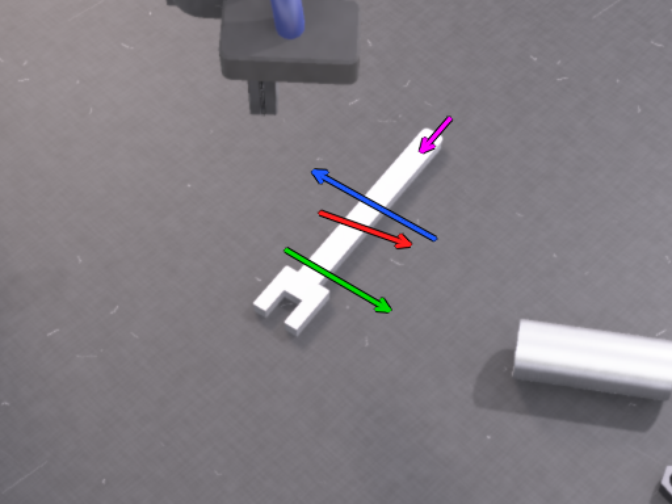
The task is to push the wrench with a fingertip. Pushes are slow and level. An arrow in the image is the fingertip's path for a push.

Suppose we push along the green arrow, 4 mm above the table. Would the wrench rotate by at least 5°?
Yes.
